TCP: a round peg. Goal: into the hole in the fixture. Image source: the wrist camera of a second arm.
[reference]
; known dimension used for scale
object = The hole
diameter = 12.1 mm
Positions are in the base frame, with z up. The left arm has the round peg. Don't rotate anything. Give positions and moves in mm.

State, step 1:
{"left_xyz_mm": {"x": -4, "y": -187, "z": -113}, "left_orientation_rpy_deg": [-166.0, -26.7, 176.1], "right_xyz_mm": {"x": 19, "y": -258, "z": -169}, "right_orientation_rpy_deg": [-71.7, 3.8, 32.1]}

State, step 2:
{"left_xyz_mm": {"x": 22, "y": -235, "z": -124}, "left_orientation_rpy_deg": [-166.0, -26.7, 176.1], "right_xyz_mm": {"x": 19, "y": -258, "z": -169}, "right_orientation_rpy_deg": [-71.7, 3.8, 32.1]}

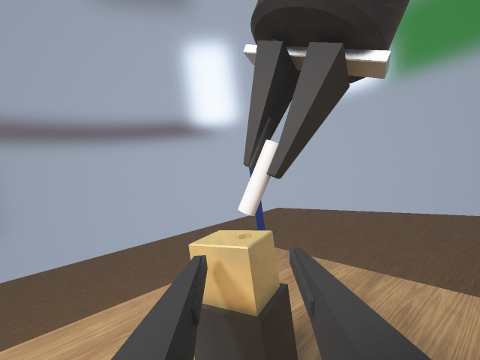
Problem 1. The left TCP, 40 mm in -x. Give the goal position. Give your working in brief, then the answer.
Now at {"x": 22, "y": -235, "z": -124}
Move by {"x": -40, "y": 0, "z": 0}
x: 22 - 40 = -18
y: -235 + 0 = -235
z: -124 + 0 = -124
Final answer: {"x": -18, "y": -235, "z": -124}
